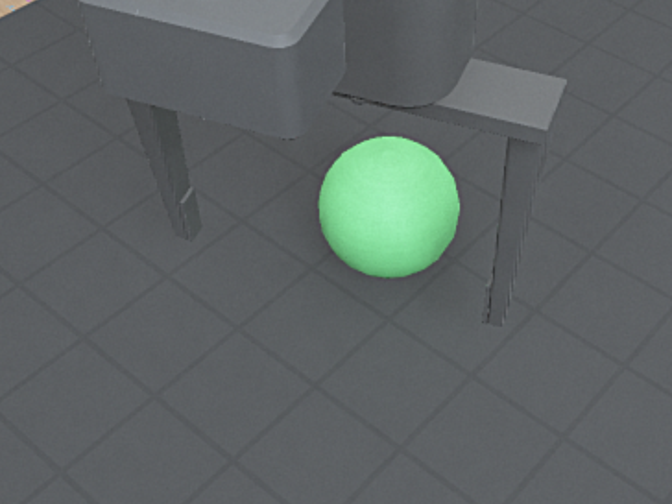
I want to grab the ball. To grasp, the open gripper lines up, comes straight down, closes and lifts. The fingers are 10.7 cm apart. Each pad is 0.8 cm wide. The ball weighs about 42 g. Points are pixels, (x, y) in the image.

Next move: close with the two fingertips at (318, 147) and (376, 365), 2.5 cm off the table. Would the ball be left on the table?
Yes
